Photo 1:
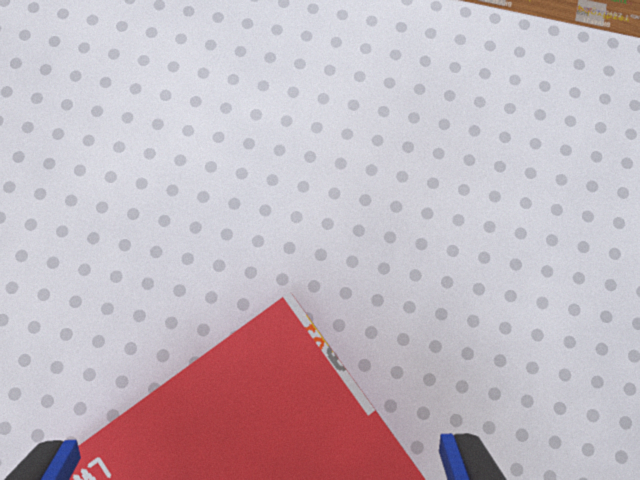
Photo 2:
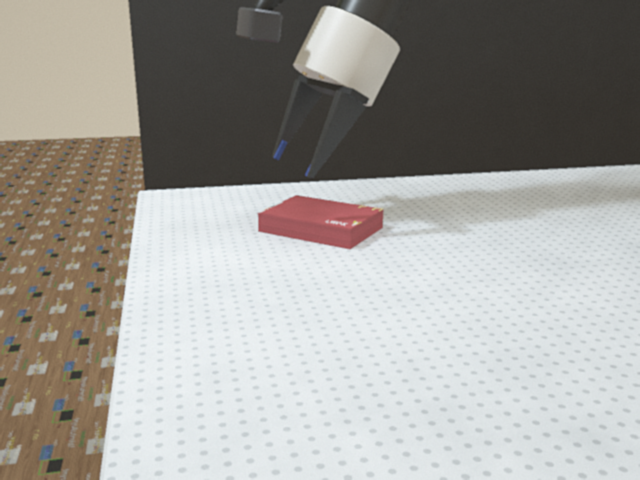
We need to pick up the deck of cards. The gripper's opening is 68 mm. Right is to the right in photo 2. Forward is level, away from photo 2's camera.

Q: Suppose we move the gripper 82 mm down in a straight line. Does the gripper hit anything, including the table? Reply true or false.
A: true
